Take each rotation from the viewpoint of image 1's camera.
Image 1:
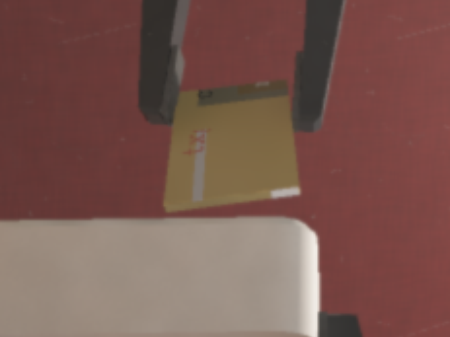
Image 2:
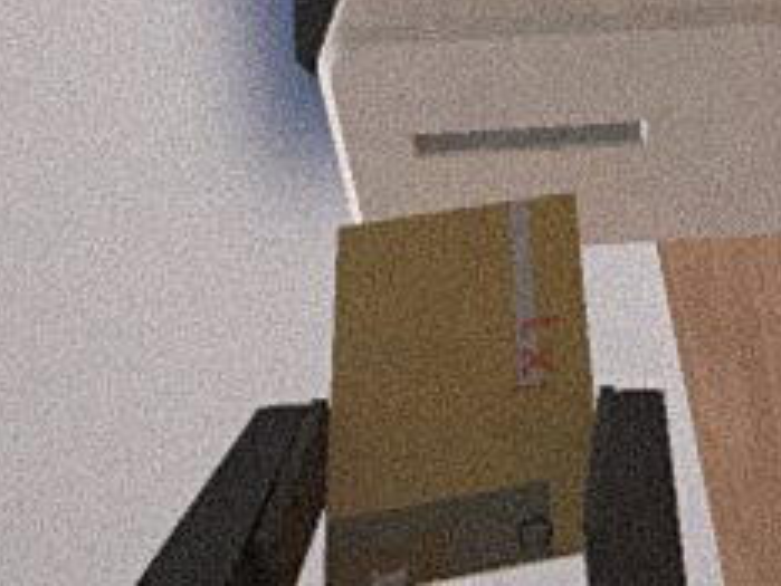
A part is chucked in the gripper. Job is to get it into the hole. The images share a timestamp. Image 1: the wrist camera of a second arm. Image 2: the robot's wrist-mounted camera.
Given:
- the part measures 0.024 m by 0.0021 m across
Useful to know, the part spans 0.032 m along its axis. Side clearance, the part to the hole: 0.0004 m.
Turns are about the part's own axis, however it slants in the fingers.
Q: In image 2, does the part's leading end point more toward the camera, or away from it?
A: Away
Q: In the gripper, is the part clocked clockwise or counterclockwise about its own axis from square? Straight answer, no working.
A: Counterclockwise
